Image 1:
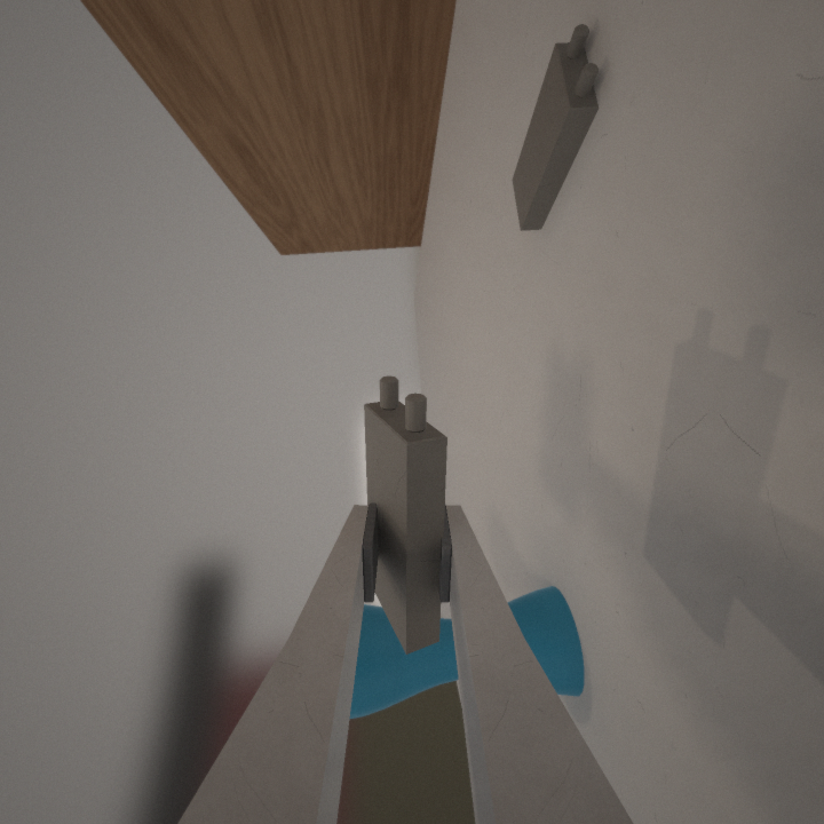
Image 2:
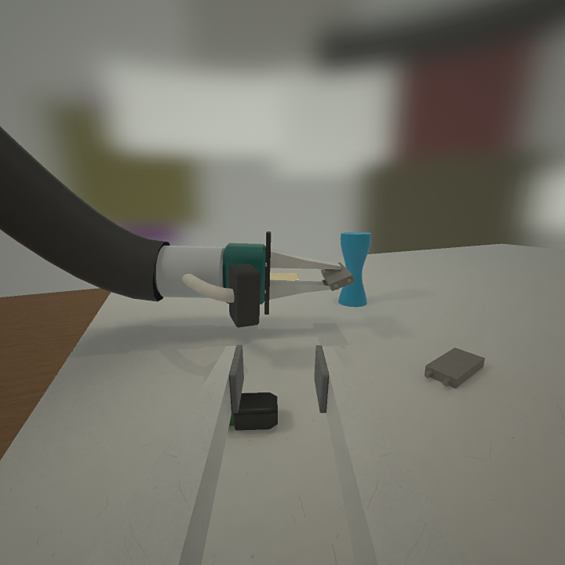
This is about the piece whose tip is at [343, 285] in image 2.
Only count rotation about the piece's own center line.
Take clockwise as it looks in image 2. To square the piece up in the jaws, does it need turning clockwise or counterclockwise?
clockwise
